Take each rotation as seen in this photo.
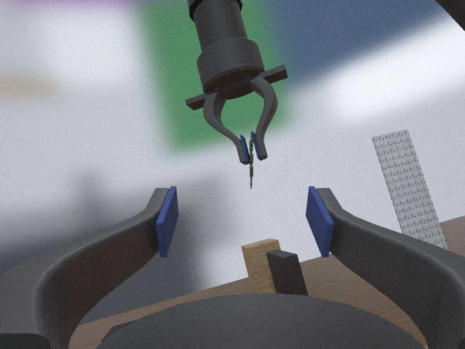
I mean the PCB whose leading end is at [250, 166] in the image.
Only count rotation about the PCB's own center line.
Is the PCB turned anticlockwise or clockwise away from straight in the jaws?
clockwise
